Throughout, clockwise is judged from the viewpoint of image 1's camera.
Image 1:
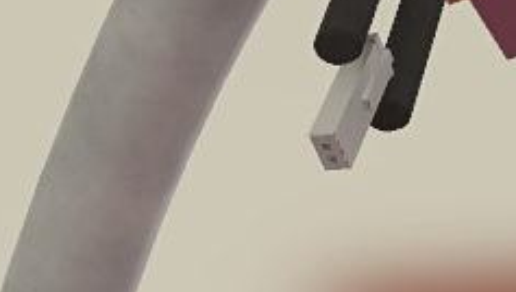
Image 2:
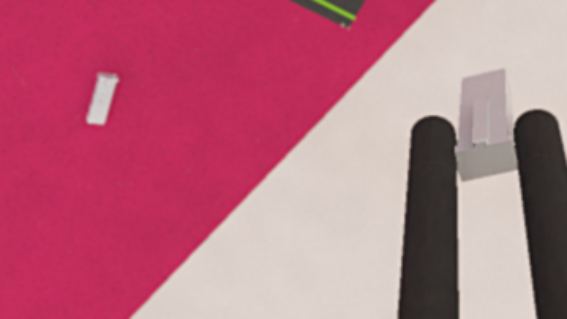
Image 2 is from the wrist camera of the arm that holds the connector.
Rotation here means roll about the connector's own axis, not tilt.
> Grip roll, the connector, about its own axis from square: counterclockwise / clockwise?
clockwise

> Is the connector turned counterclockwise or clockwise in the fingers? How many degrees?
12° clockwise
